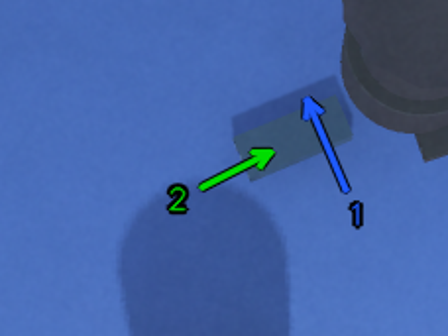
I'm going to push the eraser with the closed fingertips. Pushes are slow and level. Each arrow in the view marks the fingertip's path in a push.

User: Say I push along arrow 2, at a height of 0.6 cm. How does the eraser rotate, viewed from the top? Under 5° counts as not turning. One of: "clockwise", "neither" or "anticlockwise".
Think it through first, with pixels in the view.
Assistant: The push goes from [202, 187] to [270, 152].
In the view, it goes mostly right.
The center of mass is at [292, 138].
The push's line passes through the center of mass.
Pushing right, through the center of mass, slides it with almost no turn.
Answer: neither
